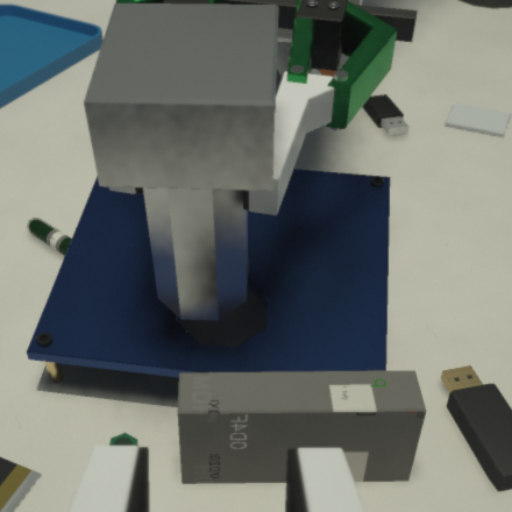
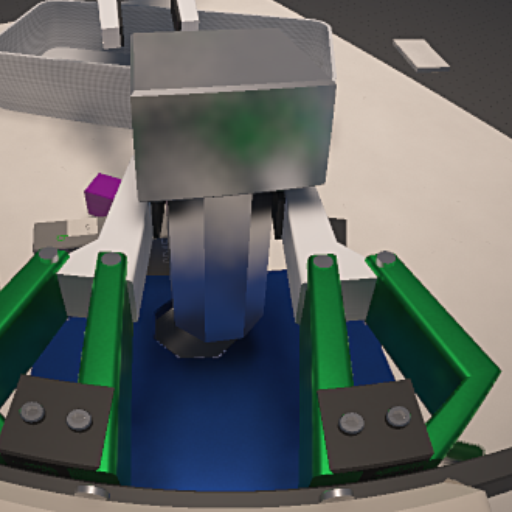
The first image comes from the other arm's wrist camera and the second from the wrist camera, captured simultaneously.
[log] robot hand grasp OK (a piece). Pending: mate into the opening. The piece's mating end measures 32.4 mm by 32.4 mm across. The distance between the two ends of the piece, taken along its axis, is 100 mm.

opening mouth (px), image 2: (197, 323)
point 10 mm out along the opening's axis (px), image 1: (222, 292)
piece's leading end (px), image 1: (203, 285)
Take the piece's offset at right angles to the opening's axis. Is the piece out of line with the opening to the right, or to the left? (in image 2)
right
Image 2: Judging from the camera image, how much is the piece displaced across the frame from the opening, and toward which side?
7.5 mm toward the right
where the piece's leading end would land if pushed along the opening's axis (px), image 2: (216, 325)
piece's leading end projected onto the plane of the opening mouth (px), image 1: (204, 304)
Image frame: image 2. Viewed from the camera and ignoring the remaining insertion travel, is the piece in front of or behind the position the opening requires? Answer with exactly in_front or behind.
in_front
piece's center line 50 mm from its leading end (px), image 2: (217, 202)
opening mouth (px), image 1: (223, 309)
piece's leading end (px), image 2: (216, 307)
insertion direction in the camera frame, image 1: [0.03, 0.67, 0.74]
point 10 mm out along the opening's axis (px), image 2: (196, 307)
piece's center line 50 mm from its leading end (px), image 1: (196, 184)
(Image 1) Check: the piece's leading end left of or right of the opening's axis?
left
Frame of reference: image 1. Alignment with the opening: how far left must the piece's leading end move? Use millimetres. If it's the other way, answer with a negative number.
-6.9
